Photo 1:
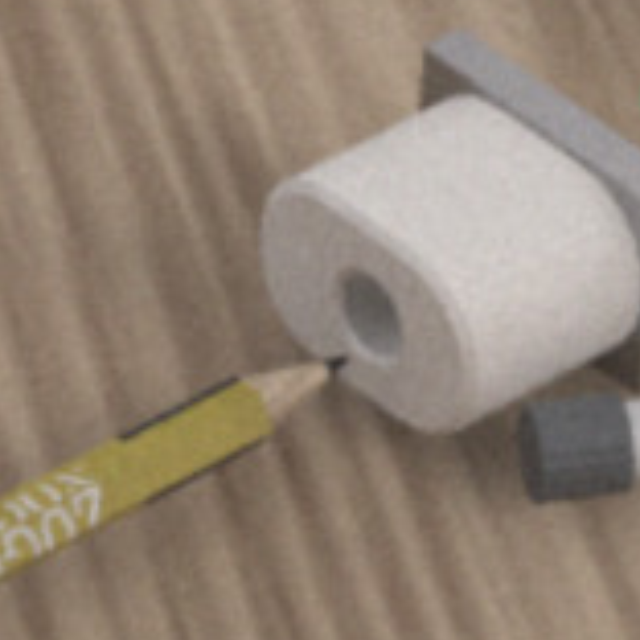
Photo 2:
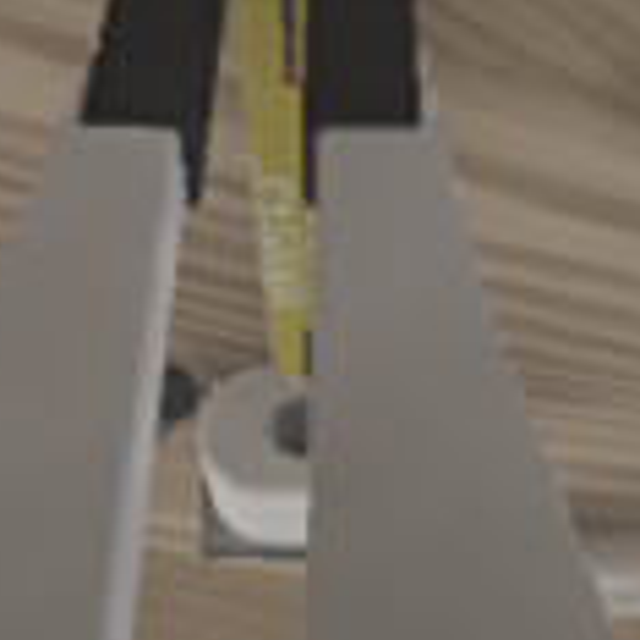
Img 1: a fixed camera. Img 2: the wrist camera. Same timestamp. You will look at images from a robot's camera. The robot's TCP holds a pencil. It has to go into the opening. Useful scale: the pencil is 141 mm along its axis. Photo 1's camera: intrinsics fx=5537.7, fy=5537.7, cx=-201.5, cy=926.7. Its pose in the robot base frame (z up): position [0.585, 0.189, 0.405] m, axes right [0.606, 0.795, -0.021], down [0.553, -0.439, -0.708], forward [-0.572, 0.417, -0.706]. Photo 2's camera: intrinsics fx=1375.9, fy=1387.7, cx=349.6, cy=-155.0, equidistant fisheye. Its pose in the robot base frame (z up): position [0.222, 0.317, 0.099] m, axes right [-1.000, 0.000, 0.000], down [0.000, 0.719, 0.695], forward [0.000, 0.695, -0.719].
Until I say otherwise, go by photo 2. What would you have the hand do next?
Shift the pencil 4.5 mm towards the camera. Then push it straight in.
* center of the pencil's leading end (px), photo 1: [345, 358]
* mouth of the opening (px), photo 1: [367, 317]
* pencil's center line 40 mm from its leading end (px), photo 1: [70, 503]
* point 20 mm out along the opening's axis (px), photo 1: [231, 388]
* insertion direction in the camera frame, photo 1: [0.80, -0.44, 0.42]
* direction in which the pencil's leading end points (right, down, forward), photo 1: [0.80, -0.44, 0.42]
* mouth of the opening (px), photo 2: [301, 425]
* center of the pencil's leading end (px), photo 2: [302, 393]
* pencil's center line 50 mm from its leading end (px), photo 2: [291, 243]
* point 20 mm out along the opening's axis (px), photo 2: [297, 375]
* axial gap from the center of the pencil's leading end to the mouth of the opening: 2.9 mm
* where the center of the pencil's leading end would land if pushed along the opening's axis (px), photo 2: [302, 400]
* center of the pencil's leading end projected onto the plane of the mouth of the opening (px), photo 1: [365, 348]
